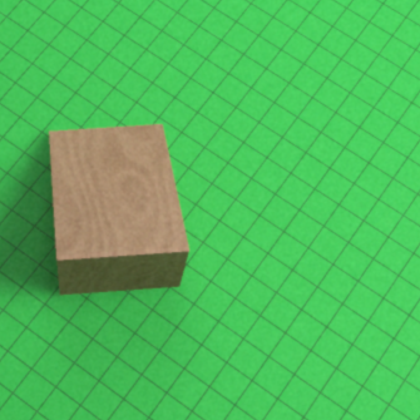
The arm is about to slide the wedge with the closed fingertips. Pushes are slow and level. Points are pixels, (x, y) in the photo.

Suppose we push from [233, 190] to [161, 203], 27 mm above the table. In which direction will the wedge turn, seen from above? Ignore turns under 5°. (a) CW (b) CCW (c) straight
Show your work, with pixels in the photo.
In the photo, it goes mostly left.
The center of mass is at [115, 219]. Projected to the push's height, it's at [116, 211].
The push's line passes through the center of mass.
Pushing left, through the center of mass, slides it with almost no turn.
Answer: c
